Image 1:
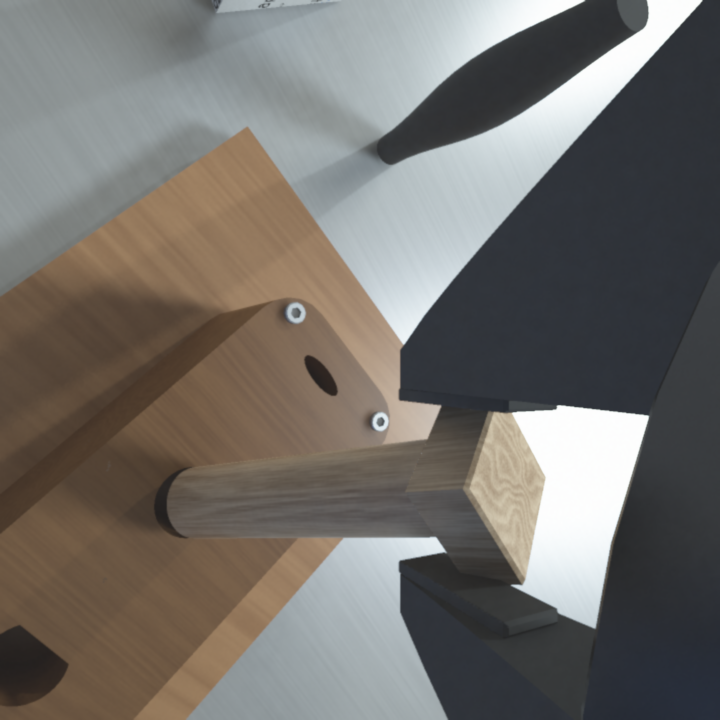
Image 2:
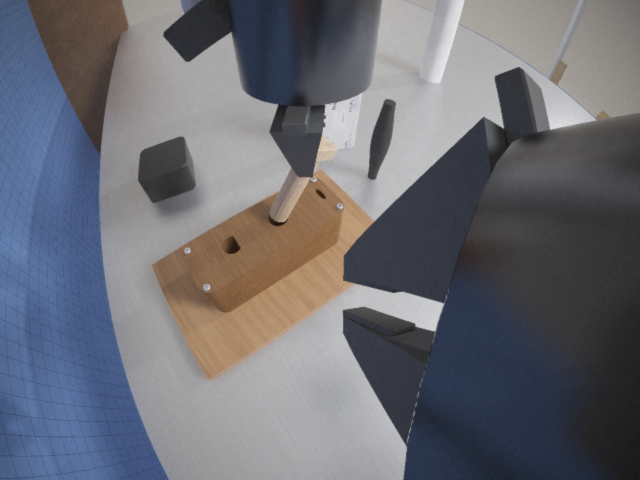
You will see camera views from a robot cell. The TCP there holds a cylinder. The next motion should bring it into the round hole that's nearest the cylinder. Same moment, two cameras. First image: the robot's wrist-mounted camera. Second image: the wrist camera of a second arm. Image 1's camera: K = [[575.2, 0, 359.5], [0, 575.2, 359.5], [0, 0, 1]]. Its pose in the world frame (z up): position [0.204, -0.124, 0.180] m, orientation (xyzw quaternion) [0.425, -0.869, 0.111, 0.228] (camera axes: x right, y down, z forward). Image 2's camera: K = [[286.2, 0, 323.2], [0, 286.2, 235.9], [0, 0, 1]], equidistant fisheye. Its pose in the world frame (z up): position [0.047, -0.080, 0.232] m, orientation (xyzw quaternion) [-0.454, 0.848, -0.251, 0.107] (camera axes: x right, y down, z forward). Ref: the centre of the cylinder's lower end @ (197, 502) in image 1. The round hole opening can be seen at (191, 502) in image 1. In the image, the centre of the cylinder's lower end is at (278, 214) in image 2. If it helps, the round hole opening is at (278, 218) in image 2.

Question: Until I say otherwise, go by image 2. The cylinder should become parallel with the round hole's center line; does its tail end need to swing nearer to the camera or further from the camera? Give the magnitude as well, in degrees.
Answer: 5° nearer

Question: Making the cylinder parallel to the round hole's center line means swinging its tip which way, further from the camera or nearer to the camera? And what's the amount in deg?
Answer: 5° further

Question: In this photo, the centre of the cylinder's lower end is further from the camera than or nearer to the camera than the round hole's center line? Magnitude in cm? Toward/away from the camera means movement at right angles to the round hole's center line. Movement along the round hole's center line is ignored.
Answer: 0.1 cm further

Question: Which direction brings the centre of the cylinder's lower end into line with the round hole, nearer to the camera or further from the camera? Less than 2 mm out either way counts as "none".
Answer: none

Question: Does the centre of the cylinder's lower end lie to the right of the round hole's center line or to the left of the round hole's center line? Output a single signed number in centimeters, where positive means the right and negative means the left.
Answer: 0.1

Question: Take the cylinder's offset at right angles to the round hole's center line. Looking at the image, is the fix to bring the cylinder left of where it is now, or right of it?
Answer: The fix is to bring it left.
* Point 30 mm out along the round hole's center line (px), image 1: (234, 542)
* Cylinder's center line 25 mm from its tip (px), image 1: (283, 496)
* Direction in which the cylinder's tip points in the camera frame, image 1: [-0.78, 0.19, 0.59]
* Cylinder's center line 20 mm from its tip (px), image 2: (288, 195)
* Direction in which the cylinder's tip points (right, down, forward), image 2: [-0.44, 0.60, 0.67]
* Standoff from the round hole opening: 0.3 cm
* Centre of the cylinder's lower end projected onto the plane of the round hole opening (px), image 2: (278, 217)
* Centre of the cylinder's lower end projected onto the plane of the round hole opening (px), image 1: (193, 498)
